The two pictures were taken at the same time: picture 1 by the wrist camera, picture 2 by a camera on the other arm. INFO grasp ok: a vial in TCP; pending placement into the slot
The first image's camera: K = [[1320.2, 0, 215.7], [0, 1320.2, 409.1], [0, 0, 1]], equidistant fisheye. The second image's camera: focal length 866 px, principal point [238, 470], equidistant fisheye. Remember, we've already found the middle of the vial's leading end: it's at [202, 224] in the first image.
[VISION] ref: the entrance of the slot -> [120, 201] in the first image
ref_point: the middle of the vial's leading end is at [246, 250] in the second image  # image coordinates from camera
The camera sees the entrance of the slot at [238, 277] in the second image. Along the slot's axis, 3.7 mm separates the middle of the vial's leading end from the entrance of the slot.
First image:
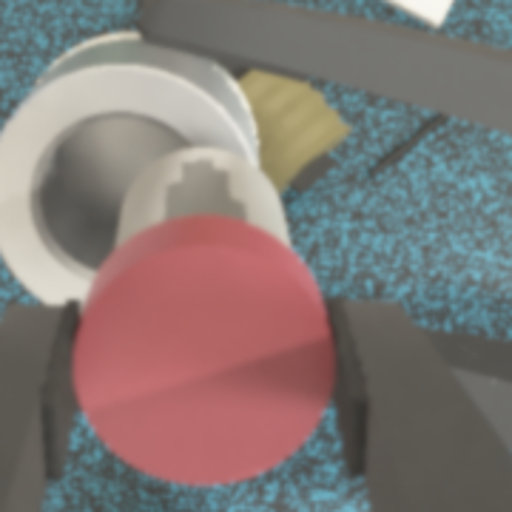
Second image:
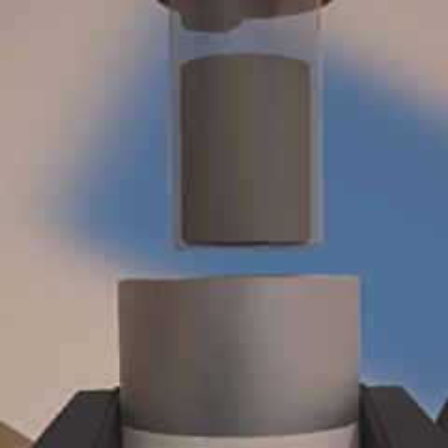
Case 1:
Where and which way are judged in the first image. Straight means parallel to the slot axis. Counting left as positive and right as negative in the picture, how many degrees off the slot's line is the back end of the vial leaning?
-2°
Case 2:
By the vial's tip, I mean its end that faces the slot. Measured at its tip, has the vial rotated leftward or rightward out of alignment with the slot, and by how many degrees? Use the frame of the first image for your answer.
Leftward, 2°
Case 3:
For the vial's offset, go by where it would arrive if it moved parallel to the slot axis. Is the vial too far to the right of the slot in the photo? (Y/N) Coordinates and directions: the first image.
Y
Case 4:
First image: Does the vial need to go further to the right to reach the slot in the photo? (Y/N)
N
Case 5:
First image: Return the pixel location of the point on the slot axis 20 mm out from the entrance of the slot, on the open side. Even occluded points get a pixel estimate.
[106, 246]
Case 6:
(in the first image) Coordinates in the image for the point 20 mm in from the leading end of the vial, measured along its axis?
[202, 274]
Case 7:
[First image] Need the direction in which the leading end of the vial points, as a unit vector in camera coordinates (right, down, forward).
[-0.01, -0.43, 0.90]
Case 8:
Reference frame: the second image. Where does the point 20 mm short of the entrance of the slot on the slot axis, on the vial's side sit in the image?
[236, 152]
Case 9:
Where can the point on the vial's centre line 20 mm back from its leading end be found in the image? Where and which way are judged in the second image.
[245, 115]
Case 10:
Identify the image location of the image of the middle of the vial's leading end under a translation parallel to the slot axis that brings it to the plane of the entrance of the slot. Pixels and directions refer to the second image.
[246, 275]
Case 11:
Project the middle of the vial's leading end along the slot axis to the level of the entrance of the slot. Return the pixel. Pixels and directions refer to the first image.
[202, 216]
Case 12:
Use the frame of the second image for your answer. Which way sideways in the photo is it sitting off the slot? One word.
right
